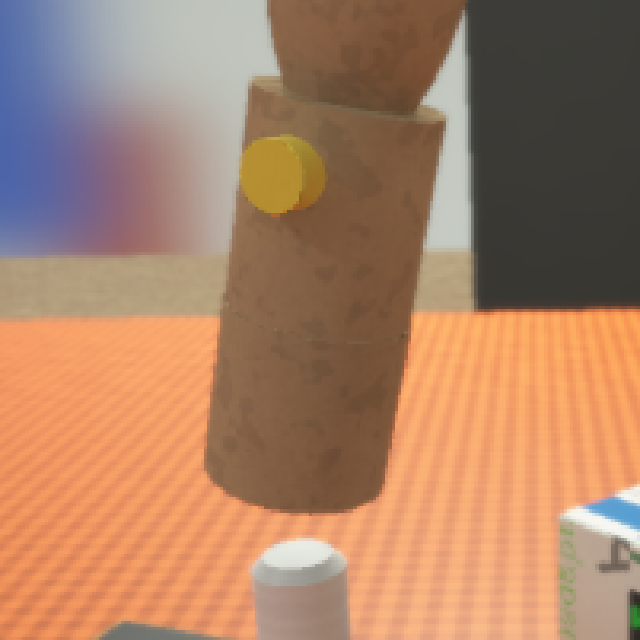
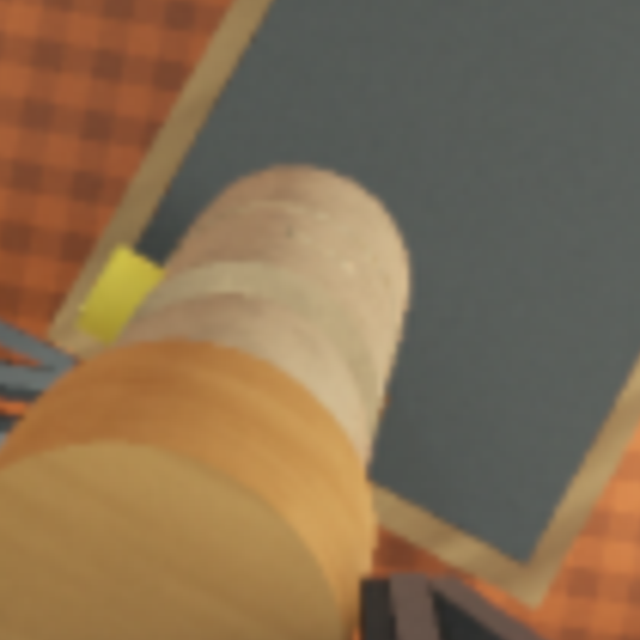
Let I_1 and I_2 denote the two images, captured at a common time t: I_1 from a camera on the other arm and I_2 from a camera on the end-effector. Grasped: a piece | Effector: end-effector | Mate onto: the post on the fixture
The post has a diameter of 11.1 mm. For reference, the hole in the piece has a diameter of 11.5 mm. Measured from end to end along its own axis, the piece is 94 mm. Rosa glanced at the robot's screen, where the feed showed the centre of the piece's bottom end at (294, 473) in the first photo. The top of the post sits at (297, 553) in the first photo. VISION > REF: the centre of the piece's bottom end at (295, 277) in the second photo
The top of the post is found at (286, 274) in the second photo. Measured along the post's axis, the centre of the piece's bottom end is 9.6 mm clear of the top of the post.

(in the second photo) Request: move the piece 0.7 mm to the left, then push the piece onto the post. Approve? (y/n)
No. Swing the piece's back end 6° to the right and 12° toward the top of the picture, pivoting on its leading end. Then make that move, and guide it straight on.
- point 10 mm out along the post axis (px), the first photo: (290, 472)
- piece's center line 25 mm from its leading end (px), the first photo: (325, 262)
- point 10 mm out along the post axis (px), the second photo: (287, 273)
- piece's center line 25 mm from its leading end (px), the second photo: (266, 341)
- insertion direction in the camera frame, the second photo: [-0.02, 0.07, 1.00]
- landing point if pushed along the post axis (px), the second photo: (294, 278)
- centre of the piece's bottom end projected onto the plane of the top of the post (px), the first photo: (301, 550)
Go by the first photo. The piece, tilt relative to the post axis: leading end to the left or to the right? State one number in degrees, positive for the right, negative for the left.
-12
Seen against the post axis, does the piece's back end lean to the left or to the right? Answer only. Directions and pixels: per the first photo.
right
